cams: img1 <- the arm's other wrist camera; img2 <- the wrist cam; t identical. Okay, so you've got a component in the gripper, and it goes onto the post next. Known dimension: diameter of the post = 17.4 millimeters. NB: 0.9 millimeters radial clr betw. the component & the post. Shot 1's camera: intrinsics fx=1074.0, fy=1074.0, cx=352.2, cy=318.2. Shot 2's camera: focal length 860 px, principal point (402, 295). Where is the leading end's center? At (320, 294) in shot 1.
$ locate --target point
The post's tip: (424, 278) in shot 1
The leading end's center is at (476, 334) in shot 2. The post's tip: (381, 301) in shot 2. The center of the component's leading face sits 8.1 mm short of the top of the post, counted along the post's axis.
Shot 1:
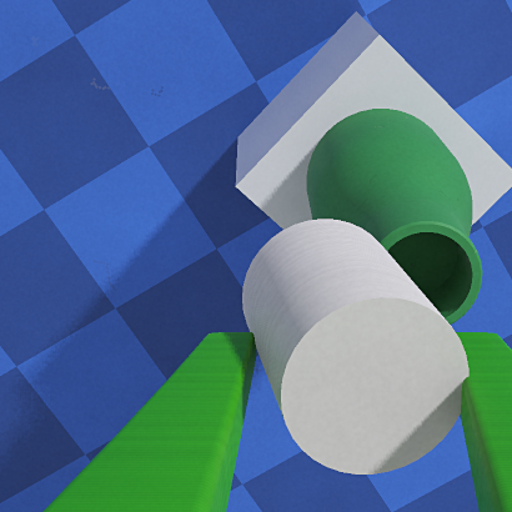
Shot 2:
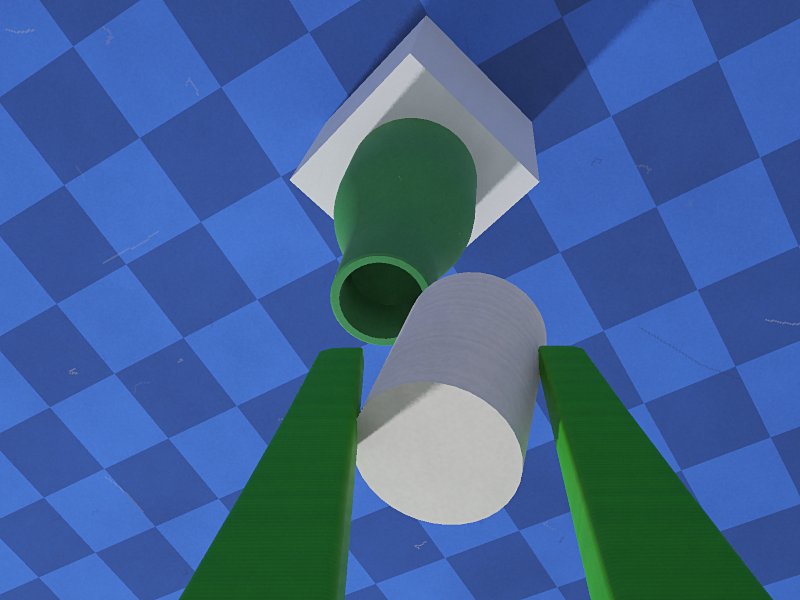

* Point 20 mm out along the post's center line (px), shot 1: (448, 328)
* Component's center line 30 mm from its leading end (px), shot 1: (373, 383)
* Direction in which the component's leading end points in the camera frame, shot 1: [-0.23, -0.36, 0.91]
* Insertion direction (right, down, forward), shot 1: [-0.09, -0.36, 0.93]
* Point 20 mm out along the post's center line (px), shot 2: (365, 365)
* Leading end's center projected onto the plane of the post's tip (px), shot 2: (477, 309)
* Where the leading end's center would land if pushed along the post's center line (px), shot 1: (316, 275)

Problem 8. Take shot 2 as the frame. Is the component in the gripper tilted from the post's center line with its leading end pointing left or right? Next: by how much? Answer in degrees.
Right, 8°

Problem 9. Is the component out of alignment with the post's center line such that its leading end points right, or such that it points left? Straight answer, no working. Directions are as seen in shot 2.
Right

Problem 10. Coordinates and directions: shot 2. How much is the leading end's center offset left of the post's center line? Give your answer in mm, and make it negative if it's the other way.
-15.8

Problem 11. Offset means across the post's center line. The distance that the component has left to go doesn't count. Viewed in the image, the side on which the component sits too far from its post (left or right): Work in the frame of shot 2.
Right
